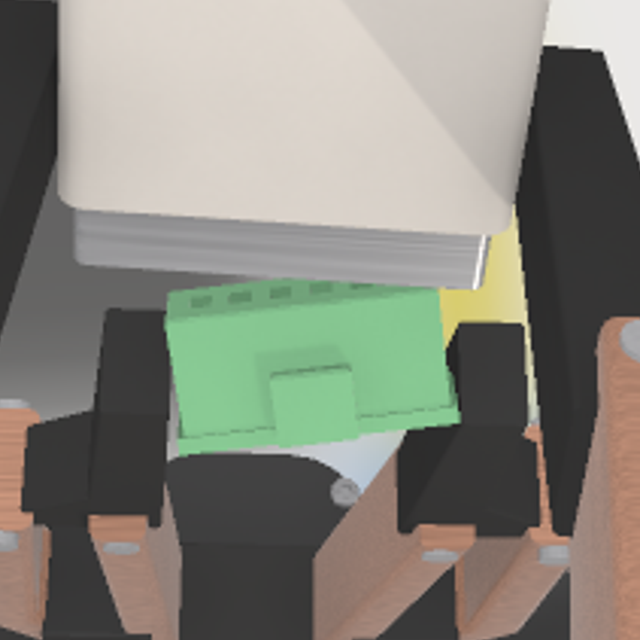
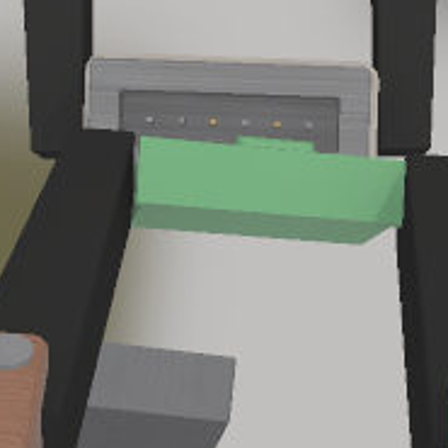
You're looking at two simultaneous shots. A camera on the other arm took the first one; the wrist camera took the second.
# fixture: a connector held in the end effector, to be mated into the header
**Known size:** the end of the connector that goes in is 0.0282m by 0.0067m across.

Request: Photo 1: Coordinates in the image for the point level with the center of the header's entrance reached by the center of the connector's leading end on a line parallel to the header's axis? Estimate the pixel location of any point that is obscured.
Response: [313, 159]
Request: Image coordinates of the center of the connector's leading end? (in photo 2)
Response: [247, 208]
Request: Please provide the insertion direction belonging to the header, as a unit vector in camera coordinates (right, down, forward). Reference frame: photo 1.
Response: [0.08, -0.84, -0.54]
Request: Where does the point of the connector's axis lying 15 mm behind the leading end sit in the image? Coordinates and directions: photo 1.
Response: [317, 414]
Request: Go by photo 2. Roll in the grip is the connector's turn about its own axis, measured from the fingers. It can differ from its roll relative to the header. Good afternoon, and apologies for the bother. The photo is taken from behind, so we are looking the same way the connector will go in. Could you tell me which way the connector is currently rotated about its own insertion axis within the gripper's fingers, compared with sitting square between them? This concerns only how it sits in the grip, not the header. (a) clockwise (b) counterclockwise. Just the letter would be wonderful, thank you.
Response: b
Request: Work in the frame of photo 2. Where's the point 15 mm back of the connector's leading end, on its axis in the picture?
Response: [273, 182]
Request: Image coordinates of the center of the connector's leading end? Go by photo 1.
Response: [300, 290]
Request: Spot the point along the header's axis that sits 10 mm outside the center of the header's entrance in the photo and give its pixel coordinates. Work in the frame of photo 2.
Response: [226, 116]
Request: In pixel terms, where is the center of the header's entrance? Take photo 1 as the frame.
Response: [280, 227]
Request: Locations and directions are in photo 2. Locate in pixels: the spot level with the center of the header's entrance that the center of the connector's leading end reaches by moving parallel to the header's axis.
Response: [249, 208]
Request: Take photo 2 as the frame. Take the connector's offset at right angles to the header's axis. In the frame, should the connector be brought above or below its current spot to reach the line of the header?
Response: Above
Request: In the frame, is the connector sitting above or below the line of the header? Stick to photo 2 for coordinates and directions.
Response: Below
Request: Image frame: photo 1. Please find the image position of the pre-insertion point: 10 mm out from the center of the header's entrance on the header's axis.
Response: [273, 309]
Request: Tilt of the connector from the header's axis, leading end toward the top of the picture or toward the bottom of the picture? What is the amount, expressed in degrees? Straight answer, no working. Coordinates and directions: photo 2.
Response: down, 11°
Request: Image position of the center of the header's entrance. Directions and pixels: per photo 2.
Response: [228, 121]
